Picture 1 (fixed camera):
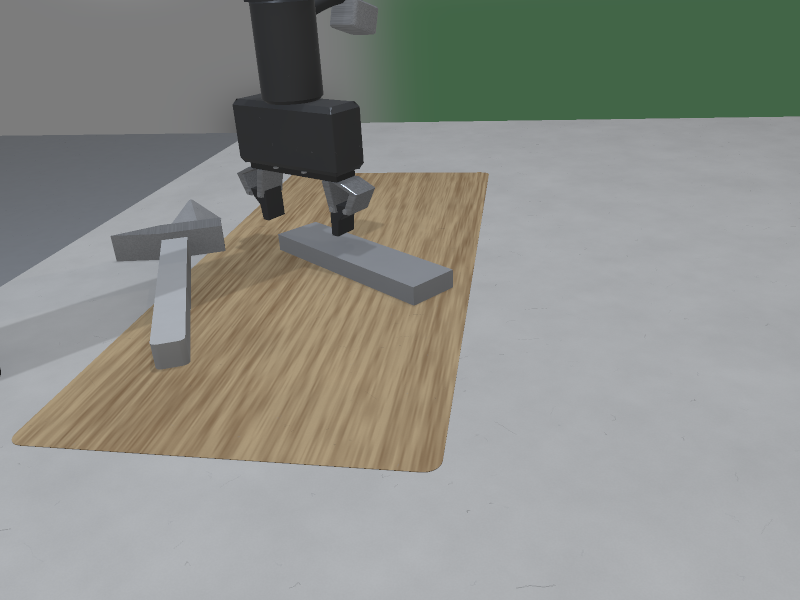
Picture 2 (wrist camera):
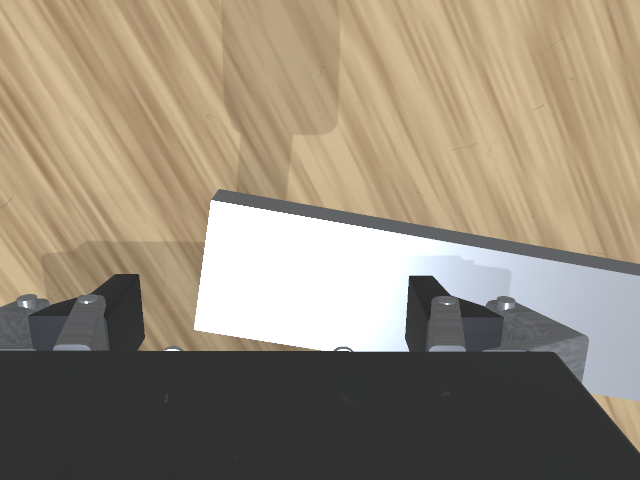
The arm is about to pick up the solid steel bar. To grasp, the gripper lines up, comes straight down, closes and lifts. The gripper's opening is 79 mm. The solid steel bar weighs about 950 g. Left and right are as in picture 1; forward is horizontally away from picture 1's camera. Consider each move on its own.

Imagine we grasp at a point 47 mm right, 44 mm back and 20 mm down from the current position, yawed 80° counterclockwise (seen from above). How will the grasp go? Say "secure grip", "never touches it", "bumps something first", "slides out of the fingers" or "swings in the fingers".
secure grip

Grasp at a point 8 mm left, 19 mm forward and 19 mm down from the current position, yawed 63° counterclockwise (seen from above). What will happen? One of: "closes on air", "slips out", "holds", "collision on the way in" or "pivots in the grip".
pivots in the grip

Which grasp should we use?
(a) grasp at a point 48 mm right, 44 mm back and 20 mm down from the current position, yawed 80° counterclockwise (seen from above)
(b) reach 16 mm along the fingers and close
(a)

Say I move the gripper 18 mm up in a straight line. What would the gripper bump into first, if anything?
Nothing
